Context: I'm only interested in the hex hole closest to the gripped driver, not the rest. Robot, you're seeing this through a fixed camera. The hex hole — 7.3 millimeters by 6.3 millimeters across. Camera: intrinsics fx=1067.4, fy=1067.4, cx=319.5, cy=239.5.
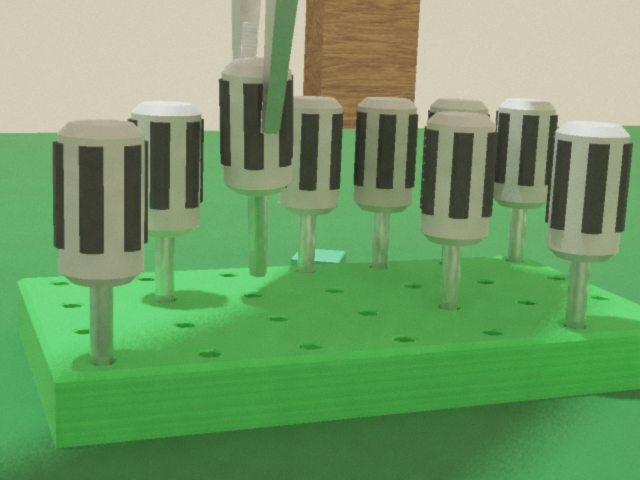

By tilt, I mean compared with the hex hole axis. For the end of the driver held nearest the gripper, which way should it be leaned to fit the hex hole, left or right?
right
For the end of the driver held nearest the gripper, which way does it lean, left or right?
left
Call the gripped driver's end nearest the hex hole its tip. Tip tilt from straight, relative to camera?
7.3° away from the camera.
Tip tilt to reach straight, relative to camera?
7.3° toward the camera.
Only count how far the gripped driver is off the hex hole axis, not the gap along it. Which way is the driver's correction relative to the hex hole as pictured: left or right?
Left
